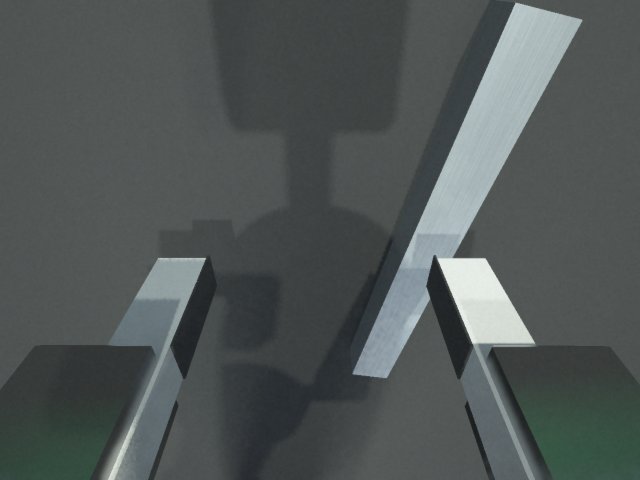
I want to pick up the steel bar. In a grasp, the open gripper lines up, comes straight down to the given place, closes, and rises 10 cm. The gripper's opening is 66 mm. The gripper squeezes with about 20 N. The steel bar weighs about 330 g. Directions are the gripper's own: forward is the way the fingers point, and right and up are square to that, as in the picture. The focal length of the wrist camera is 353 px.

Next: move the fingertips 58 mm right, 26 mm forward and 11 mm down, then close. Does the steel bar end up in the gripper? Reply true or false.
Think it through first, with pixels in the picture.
Open fingertips: (386, 249) and (559, 249)
Their height above the table: 8 mm
Way in: clear.
The fingers overlap it by 7 mm from their tips.
Width at the pads: 17 mm
Once gripped, the pads press on it head-on.
Weight: about 330 g
Center of mass: (423, 244), 2 mm horizontally from the middle of where it's gripped
The pads can hold that.
Answer: true
